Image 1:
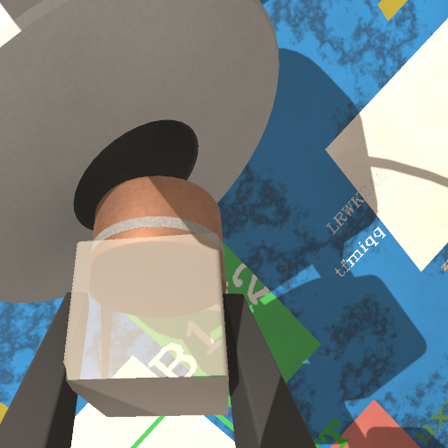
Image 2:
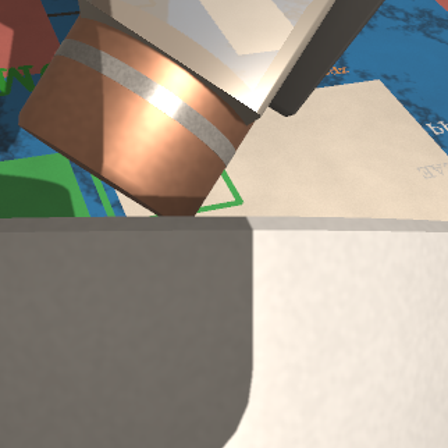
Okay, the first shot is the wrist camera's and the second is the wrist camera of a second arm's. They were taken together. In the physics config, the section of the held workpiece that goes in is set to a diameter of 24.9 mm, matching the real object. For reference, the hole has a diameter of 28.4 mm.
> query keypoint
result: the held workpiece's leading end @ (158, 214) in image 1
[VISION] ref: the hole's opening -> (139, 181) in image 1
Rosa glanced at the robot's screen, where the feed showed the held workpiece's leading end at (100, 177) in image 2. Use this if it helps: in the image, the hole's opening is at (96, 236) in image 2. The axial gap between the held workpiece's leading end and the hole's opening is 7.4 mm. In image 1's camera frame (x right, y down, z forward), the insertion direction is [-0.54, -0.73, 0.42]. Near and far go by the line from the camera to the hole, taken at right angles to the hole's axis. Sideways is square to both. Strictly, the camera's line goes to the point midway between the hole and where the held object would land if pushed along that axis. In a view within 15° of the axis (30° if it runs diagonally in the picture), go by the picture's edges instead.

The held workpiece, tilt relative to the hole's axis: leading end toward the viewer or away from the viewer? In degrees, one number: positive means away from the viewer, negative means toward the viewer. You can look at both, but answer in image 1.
+13

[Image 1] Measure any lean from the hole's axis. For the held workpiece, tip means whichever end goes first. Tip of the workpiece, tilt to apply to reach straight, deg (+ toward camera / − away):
13°

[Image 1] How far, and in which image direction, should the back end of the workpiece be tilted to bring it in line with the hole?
30° to the right

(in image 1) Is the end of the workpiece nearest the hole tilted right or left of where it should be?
right

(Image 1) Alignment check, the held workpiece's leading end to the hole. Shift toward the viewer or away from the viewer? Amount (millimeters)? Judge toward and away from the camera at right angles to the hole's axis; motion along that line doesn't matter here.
toward, 2 mm

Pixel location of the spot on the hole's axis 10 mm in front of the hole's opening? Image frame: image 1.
(166, 215)

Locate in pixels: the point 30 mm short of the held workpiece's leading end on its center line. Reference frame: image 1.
(156, 361)

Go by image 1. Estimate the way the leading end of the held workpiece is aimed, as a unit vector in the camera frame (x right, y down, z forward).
[0.00, -0.86, 0.50]

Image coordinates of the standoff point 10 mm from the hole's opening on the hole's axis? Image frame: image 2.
(96, 153)

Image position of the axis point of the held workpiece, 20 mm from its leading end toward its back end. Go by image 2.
(187, 39)

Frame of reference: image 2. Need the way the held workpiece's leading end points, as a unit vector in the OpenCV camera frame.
[-0.53, 0.84, 0.06]

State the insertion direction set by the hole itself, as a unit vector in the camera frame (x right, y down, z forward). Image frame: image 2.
[0.01, 1.00, 0.01]

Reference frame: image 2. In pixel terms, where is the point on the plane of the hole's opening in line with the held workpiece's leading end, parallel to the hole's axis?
(101, 237)

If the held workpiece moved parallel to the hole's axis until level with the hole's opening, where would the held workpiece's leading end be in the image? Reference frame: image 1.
(138, 189)
